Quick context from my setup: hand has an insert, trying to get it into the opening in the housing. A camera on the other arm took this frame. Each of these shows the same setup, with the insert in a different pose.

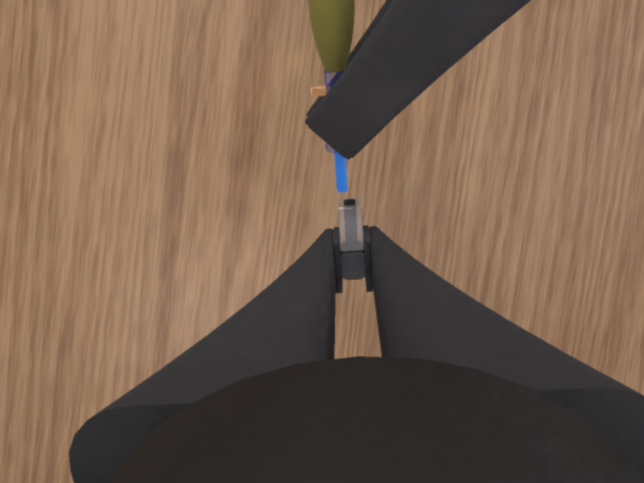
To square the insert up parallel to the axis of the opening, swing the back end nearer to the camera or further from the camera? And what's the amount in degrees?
further, 3 degrees
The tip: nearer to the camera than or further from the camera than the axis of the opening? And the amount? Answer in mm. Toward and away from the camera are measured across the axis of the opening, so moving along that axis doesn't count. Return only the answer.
0 mm
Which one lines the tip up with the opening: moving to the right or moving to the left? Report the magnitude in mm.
right, 2 mm
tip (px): [341, 189]
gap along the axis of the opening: 4 mm

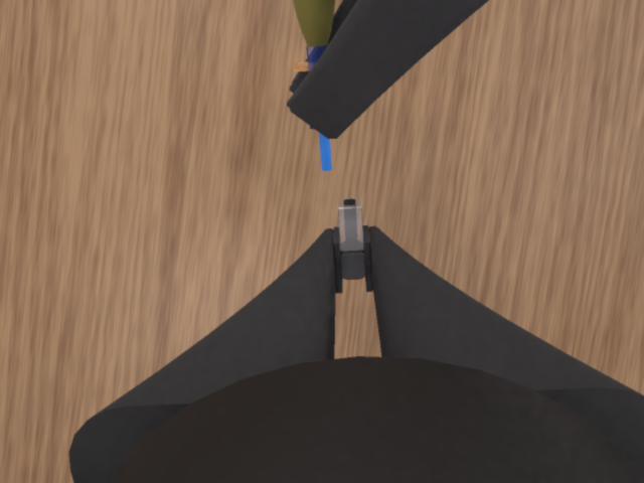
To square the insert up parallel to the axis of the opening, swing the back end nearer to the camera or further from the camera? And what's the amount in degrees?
0 degrees
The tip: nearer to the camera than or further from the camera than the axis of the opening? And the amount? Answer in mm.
further, 1 mm
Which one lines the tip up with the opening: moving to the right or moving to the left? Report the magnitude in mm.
right, 6 mm
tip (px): [326, 168]
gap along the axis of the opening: 10 mm

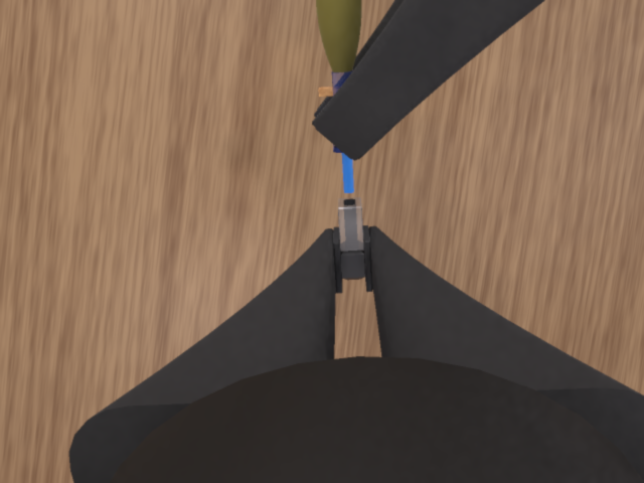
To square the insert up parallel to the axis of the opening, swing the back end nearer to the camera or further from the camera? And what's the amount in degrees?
0 degrees
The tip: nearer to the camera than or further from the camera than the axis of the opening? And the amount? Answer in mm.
0 mm
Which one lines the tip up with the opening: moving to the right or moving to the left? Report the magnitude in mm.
0 mm
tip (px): [349, 190]
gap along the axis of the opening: 4 mm

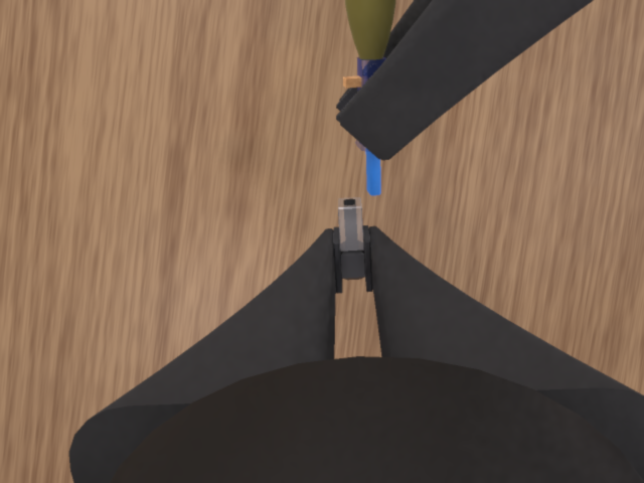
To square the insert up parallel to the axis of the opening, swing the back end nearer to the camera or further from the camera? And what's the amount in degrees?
further, 3 degrees
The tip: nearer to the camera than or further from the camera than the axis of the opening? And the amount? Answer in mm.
nearer, 16 mm
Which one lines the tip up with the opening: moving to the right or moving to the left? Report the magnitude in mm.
left, 7 mm
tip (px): [373, 192]
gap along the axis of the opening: 8 mm

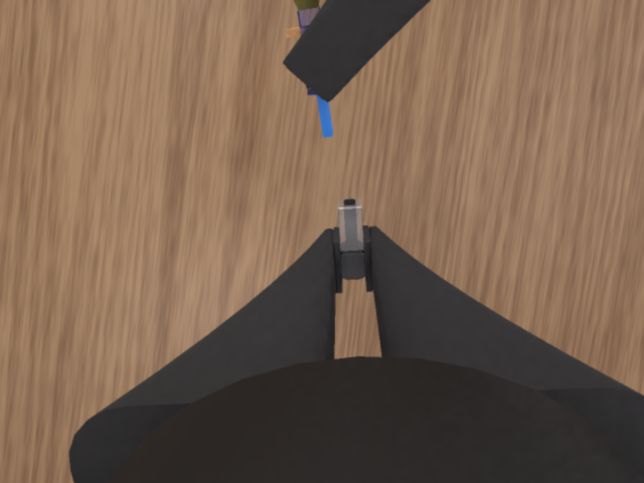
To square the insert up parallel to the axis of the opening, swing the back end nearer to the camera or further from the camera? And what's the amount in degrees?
further, 2 degrees
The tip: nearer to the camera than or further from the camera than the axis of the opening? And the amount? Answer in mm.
further, 3 mm
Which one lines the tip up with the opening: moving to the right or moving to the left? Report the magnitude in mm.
right, 5 mm
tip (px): [328, 135]
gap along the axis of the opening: 20 mm

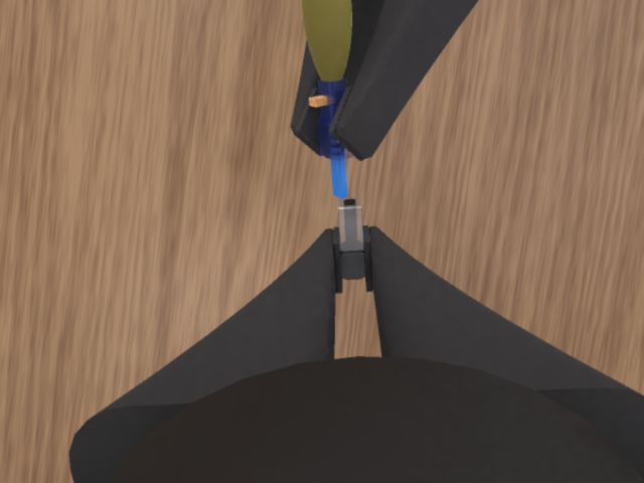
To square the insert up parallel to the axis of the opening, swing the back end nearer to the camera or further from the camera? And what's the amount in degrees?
further, 3 degrees
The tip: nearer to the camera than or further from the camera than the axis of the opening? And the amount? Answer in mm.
further, 2 mm
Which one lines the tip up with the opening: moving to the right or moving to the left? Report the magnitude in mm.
right, 3 mm
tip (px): [340, 195]
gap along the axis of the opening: 2 mm

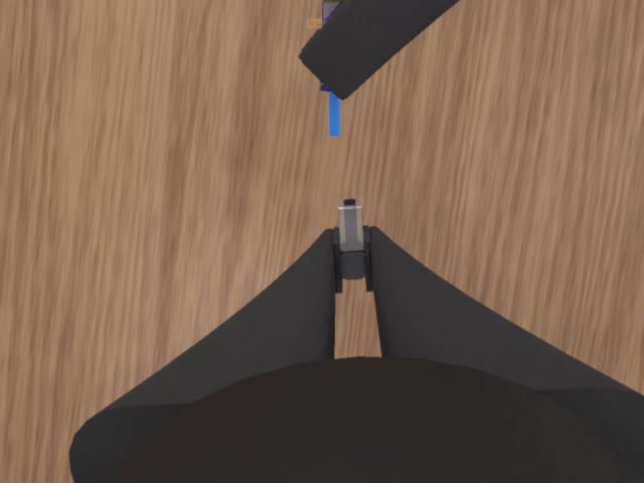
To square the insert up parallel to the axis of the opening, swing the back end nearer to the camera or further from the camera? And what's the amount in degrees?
further, 3 degrees
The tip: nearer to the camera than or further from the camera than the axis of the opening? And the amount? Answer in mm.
nearer, 2 mm
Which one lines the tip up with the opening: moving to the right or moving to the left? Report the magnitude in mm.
right, 3 mm
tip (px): [334, 134]
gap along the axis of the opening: 21 mm

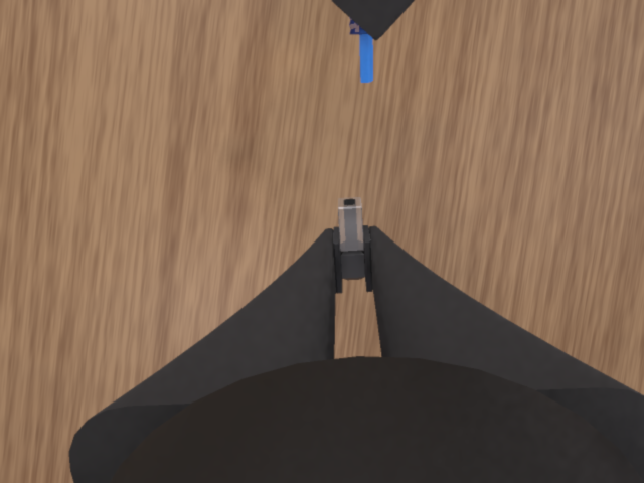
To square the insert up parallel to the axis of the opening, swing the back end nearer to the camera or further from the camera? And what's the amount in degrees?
further, 2 degrees
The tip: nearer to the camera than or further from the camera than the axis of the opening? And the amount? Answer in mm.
further, 5 mm
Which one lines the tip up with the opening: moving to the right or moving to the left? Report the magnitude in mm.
left, 7 mm
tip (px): [367, 81]
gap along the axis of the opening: 33 mm
